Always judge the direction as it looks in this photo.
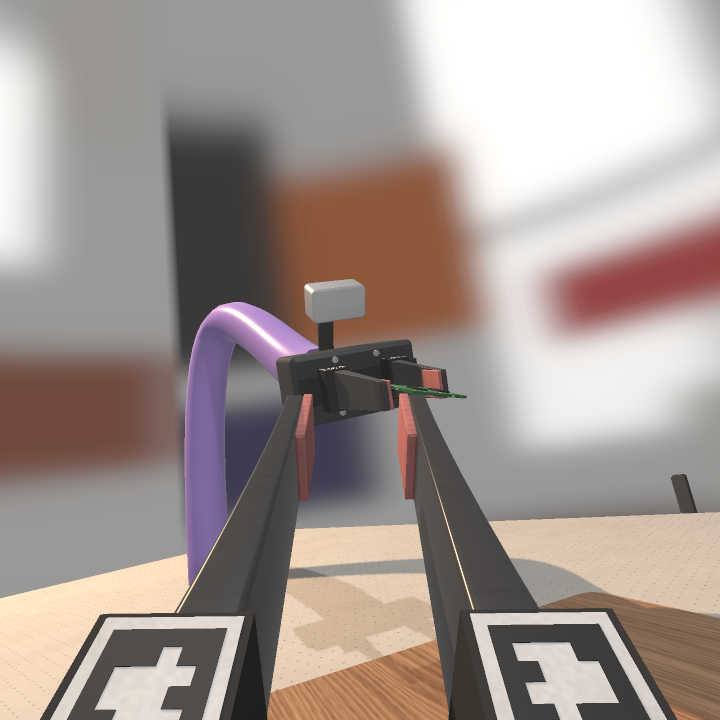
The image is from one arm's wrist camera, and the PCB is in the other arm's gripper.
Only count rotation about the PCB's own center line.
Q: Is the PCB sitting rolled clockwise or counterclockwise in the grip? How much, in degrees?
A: Clockwise, 15.0°
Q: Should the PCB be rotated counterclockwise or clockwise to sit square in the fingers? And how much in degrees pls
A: Counterclockwise, 15.0°
